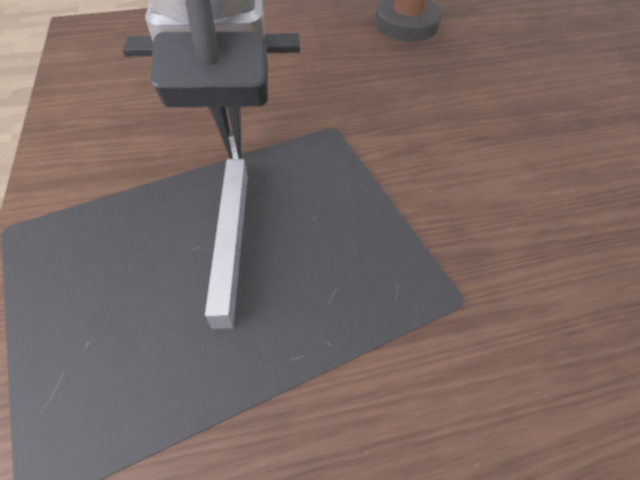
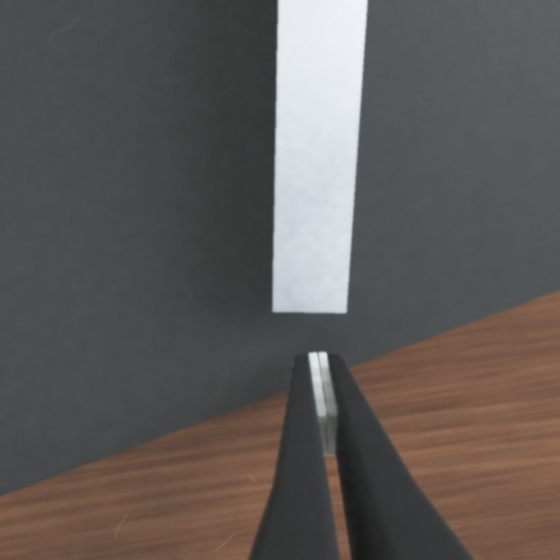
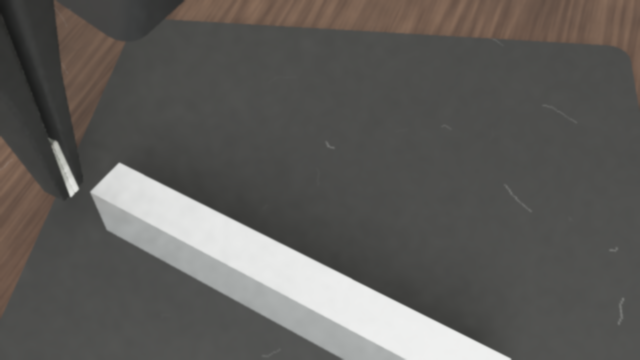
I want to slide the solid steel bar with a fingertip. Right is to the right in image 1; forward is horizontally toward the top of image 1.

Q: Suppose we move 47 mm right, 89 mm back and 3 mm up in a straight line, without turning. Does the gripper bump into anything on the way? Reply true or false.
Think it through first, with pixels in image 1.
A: Path of the gripper's tip: (236, 155) to (277, 225)
Height above the table: 7 mm to 10 mm
After 18 mm, a finger hits the solid steel bar at (233, 159).
Answer: true
